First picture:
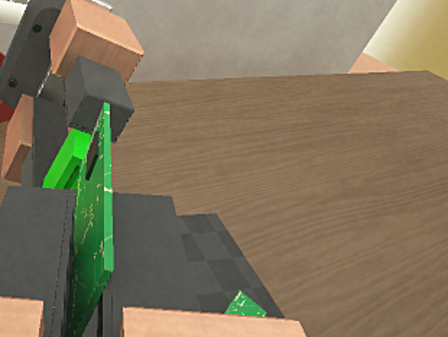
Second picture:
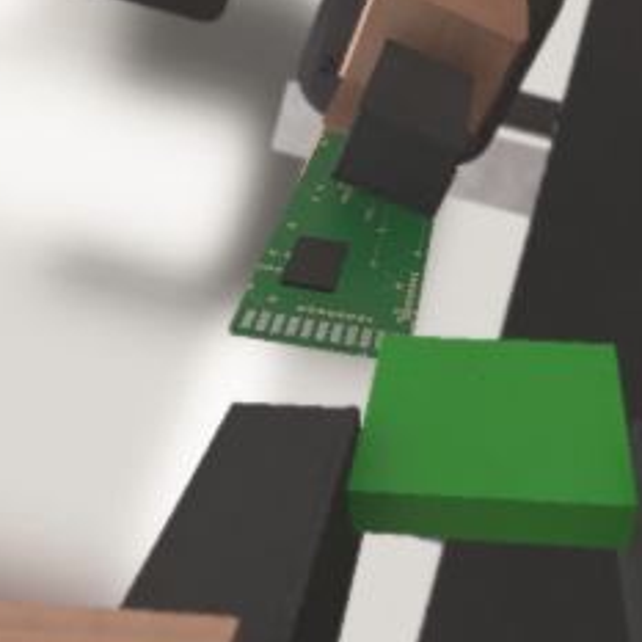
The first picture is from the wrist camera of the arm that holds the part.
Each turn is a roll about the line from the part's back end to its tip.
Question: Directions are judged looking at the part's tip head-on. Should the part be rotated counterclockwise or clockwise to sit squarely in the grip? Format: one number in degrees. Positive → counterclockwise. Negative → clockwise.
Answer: -14.9
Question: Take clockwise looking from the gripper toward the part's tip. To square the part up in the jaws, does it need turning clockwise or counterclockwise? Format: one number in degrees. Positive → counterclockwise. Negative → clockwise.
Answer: 14.9
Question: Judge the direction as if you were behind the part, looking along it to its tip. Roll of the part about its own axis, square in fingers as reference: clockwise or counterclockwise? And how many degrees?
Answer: 14.9° clockwise
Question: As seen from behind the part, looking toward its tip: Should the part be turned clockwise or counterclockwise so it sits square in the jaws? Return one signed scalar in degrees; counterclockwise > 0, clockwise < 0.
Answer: 14.9
